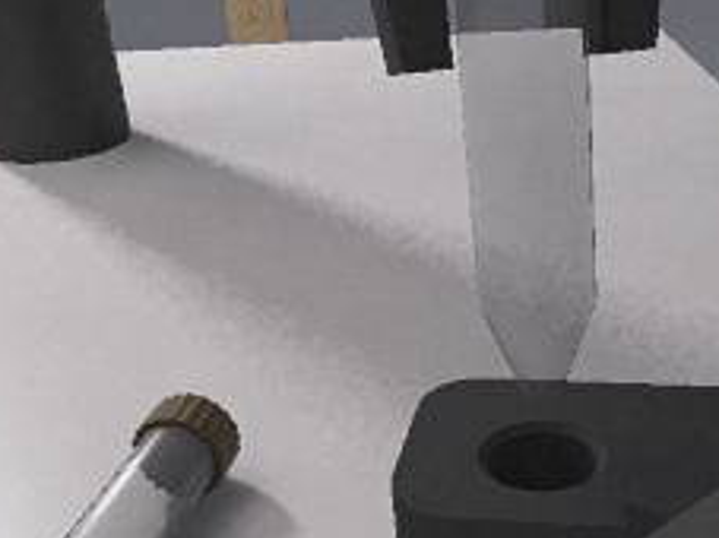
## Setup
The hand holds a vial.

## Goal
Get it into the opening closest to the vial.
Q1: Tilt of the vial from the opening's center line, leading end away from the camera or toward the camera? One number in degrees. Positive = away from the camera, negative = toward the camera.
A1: -7
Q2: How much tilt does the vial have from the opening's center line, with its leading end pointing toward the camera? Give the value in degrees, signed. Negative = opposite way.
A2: 7
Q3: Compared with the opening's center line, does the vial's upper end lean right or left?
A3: left
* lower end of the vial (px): (543, 400)
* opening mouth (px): (542, 454)
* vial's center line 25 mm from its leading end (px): (534, 246)
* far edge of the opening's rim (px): (542, 425)
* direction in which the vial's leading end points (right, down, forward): [0.07, 0.88, 0.47]
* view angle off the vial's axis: 67°
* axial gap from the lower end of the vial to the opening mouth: 11 mm
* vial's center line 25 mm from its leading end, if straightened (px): (542, 252)
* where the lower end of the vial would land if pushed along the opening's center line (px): (543, 457)
